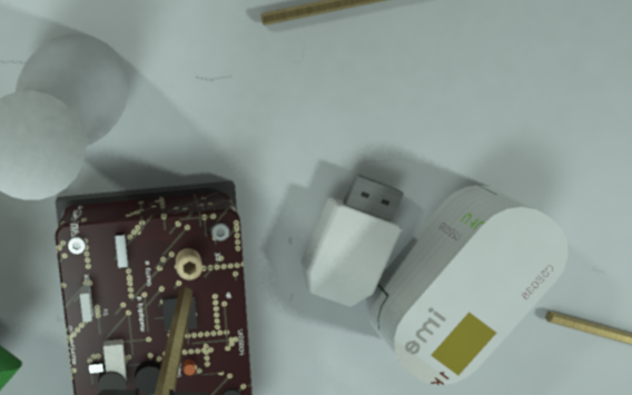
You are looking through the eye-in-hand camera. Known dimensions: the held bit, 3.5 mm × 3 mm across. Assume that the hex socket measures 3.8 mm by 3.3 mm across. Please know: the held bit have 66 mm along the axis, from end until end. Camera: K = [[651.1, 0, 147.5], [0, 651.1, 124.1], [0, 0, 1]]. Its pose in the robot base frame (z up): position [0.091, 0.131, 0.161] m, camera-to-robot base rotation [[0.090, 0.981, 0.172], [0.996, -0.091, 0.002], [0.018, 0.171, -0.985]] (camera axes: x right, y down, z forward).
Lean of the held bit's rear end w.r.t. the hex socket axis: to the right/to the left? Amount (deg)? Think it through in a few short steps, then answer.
Tip at [186, 293]
30 mm back along its center line: [171, 361]
If it were straight, that would be at [198, 360]
The difference has a component of 26.1 px to the left
At about 5.27 px/mm, that's 26.1 / 5.27 = 5.0 mm
Its rear end leans asin(5.0 / 30) = 10° that way, so its tip points to the right
=> 10° left

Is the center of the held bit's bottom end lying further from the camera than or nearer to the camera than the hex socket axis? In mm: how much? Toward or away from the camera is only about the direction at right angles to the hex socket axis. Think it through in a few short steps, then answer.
Tip at [186, 293], hex socket at [189, 268]
Gap along the axis ≈ 9.6 mm
Pushed straight in, it lands at [183, 276]
Its miss has a component of 7.2 px further from the camera
Scale that way ≈ 3.8 px/mm
Offset = 7.2 / 3.8 = 1.9 mm
=> 1.9 mm further

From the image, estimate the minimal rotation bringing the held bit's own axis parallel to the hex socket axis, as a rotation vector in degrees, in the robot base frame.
[-10, 0, 0]

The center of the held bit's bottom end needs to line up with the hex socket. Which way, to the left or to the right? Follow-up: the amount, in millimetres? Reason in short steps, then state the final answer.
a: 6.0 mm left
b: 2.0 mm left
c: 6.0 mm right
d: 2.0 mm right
Tip at [186, 293], hex socket at [189, 268]
Gap along the axis ≈ 9.6 mm
Pushed straight in, it lands at [183, 276]
Its miss has a component of 8.0 px to the left
Scale that way ≈ 4.02 px/mm
Offset = 8.0 / 4.02 = 2.0 mm
=> d

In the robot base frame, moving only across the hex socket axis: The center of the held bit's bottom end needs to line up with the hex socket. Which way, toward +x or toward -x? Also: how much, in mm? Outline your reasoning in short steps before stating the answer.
Move to the right ≈ 2.0 mm, along [-0.10, 0.99, 0.00]
Move further from the camera ≈ -1.9 mm, along [0.99, 0.10, 0.00]
x: 2.0 × -0.1 + -1.9 × 0.99 = -2.1 mm
=> 2.1 mm -x

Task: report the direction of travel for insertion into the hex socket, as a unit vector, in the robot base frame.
[0.00, 0.00, -1.00]

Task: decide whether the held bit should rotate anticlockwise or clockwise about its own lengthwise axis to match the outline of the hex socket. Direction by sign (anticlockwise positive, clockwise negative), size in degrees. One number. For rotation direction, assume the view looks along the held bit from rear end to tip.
+2
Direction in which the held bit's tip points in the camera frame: [0.15, -0.18, 0.97]
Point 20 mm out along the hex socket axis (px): [197, 303]
